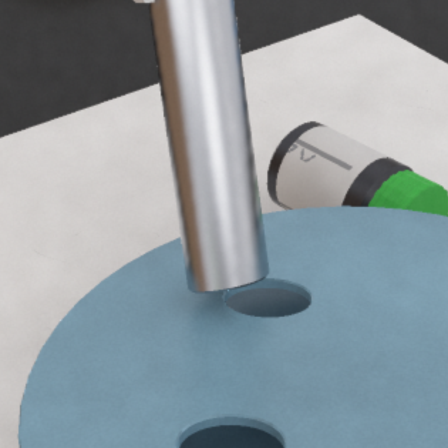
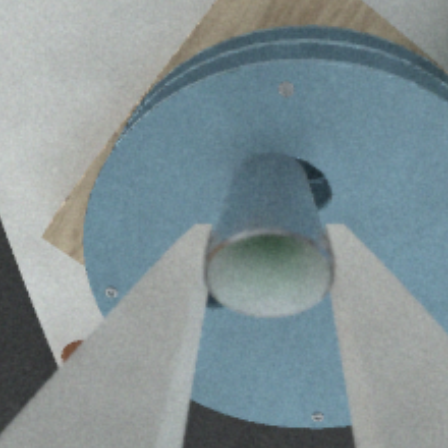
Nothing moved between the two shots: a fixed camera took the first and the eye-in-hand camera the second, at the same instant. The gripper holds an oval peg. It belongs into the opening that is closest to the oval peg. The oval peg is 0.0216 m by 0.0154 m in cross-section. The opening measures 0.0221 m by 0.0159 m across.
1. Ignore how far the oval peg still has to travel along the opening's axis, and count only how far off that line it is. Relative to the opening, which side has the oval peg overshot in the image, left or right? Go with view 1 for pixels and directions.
Left

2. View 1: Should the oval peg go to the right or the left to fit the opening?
It should go to the right.

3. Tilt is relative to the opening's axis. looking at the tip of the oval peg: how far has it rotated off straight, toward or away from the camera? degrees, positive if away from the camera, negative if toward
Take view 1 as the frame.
-19.5°

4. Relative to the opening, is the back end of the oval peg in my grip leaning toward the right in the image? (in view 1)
No

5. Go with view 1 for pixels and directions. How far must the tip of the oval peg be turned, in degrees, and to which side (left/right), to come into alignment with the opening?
5.3 degrees, left
